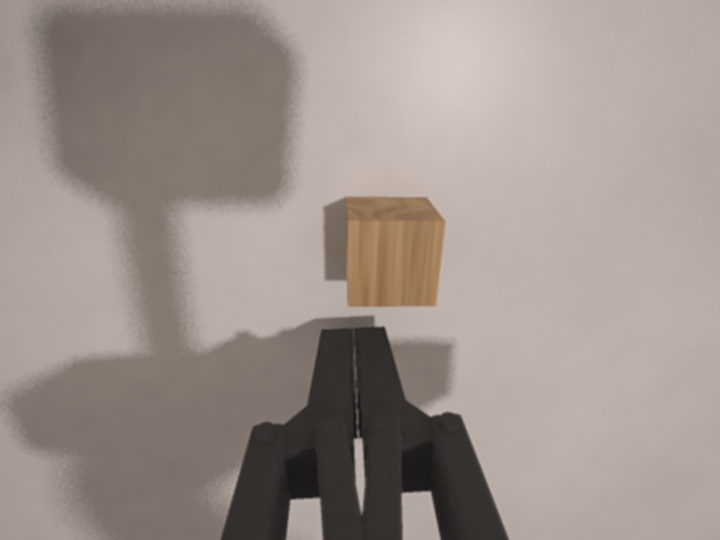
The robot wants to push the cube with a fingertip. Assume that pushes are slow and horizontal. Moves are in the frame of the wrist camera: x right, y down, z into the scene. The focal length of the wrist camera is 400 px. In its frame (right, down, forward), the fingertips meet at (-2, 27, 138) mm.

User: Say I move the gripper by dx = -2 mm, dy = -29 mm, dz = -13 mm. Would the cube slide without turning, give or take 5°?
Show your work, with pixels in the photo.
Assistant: The push goes from (354, 348) to (347, 264).
In the photo, it goes mostly up.
The center of mass is at (389, 248).
The push's line passes left of the center of mass.
Pushing up, left of the center of mass, turns it clockwise.
Answer: No.

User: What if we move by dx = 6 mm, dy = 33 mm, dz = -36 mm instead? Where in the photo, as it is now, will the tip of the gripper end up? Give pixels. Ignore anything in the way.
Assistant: (377, 505)

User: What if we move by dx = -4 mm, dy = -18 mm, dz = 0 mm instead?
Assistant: (342, 297)

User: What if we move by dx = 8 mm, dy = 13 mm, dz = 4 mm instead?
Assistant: (377, 383)

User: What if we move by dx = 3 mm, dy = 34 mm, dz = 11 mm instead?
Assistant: (363, 432)

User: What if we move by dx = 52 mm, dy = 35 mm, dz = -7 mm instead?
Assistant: (514, 459)
